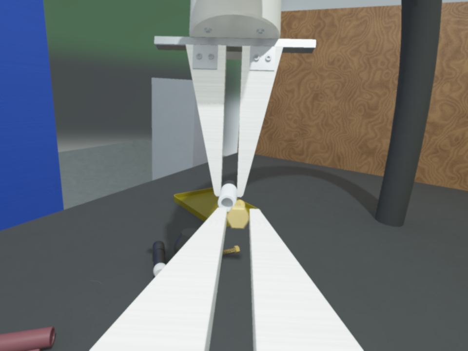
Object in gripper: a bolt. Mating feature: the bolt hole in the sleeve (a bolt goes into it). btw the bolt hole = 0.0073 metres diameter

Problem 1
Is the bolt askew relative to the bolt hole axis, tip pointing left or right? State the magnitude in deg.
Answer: right, 2°
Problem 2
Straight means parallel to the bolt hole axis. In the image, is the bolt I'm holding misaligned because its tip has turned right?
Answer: Yes
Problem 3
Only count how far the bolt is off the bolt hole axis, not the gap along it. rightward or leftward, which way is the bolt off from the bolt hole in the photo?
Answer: rightward
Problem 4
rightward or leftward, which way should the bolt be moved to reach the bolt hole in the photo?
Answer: leftward
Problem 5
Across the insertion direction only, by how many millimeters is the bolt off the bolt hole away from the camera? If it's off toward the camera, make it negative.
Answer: -2.8 mm
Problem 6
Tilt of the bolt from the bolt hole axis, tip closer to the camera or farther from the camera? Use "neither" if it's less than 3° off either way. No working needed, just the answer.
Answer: farther
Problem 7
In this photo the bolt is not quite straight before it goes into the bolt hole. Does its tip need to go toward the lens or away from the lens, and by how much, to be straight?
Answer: Toward the lens, 11°
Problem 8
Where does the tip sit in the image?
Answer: (239, 204)
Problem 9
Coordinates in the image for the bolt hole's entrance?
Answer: (227, 203)
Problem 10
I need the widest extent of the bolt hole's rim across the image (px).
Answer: 12 px
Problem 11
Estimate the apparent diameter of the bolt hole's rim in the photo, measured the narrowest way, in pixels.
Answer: 11 px
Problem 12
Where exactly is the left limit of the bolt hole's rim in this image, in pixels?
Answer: (221, 202)
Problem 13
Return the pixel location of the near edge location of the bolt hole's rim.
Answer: (227, 197)
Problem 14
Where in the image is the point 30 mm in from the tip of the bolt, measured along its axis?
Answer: (238, 215)
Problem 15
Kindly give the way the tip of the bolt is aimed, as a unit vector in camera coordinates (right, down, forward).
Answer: [0.04, -0.06, 1.00]
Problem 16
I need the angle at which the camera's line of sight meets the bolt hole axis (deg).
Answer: 20°
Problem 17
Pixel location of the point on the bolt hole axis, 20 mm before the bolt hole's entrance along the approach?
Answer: (224, 216)
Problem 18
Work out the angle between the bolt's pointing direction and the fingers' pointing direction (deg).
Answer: 13°
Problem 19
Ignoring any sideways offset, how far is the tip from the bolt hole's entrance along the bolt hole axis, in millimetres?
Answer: 7.7 mm
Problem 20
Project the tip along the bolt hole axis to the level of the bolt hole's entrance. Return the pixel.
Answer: (240, 200)
